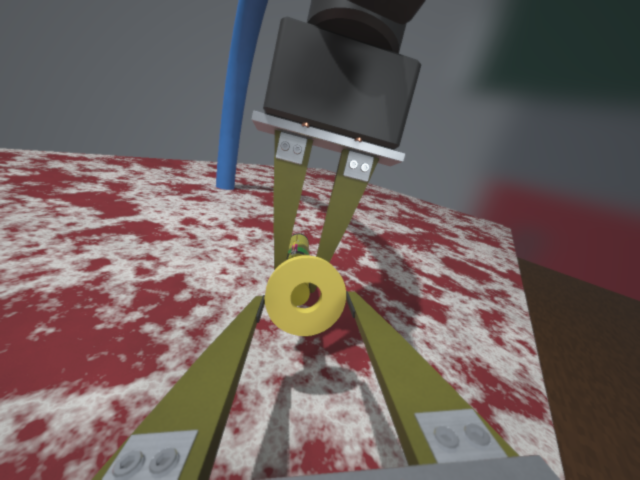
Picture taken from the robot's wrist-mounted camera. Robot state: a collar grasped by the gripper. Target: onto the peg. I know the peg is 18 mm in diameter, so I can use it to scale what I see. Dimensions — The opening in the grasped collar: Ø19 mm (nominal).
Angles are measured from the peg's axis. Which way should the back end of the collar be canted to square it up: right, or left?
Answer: It should be canted left.

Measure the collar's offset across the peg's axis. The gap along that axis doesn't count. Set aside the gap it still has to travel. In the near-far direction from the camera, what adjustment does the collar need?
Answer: Move it farther from the camera.

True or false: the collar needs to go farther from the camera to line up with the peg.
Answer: True

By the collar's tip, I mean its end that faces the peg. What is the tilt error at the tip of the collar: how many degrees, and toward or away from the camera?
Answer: 6° away from the camera

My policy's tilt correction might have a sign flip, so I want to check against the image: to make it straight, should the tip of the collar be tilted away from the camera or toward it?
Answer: The tip should be tilted toward the camera.

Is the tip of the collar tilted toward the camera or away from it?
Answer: away

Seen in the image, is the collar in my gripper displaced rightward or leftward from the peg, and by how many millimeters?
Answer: Rightward, 6 mm

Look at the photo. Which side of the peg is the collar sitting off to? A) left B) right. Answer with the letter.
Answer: B

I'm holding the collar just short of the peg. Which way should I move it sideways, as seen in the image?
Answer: Left.
